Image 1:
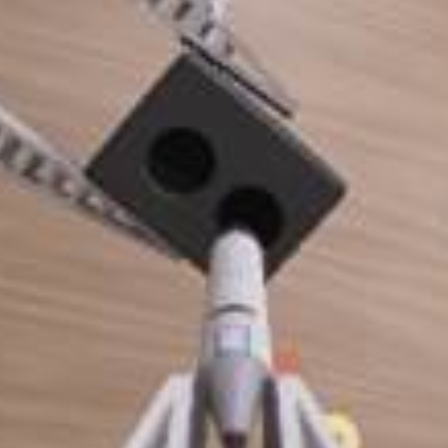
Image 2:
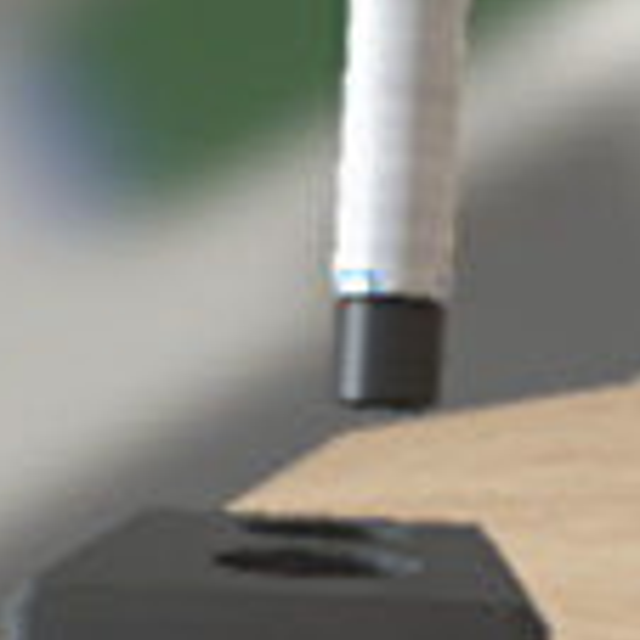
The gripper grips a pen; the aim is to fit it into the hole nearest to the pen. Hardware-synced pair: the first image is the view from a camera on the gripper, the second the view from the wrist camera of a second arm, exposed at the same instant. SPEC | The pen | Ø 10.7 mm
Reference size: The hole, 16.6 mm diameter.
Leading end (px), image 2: [384, 409]
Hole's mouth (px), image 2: [326, 528]
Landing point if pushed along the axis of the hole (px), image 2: [379, 531]
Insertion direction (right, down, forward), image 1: [-0.02, -0.35, 0.94]
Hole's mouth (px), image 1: [249, 219]
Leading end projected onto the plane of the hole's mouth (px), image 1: [235, 235]
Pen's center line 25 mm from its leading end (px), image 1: [235, 272]
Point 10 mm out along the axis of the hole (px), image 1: [250, 227]
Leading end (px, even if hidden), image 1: [235, 245]
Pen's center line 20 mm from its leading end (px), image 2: [397, 206]
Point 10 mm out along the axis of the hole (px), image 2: [330, 427]
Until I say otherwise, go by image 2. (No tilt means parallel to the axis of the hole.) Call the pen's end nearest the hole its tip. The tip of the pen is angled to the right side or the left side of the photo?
It is angled to the left side.
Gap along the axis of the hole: 12.0 mm
